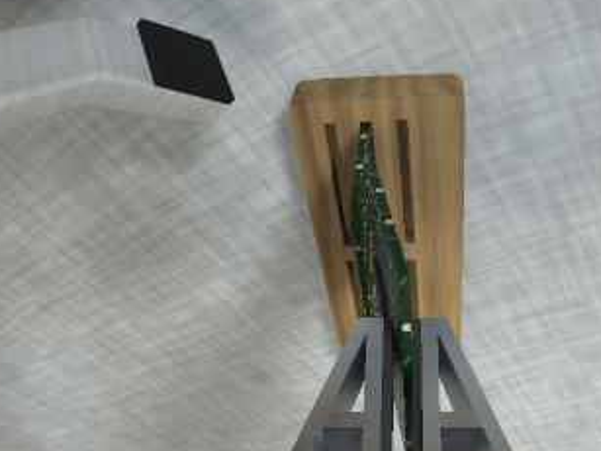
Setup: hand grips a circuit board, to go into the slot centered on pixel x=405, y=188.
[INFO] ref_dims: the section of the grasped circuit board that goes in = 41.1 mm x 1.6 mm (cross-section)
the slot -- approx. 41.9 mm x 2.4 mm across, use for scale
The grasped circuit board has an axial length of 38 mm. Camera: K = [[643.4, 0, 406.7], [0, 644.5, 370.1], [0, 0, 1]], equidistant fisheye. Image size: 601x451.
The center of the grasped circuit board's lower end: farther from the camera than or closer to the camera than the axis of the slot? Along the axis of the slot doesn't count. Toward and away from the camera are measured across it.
Closer
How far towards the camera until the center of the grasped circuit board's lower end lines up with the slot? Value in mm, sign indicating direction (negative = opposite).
-10
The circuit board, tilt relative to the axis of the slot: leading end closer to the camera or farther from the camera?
Farther
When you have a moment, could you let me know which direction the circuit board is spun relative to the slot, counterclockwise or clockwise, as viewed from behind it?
Clockwise
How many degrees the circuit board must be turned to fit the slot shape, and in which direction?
2° counterclockwise
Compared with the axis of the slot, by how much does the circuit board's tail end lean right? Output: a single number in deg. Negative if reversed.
+10
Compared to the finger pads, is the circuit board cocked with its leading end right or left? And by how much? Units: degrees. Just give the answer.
Left, 10°
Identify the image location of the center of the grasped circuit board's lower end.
[376, 253]
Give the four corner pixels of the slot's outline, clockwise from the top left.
[395, 122], [405, 121], [413, 245], [405, 245]
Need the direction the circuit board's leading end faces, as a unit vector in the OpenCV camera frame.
[-0.17, -0.67, 0.72]
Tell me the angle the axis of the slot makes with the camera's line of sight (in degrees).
40°
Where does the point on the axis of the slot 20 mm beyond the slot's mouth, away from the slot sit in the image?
[403, 243]
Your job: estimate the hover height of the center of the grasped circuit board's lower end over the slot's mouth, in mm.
34 mm
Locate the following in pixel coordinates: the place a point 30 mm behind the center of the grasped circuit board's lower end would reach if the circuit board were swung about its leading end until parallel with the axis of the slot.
[367, 373]
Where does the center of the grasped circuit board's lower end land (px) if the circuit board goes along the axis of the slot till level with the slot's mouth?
[385, 155]
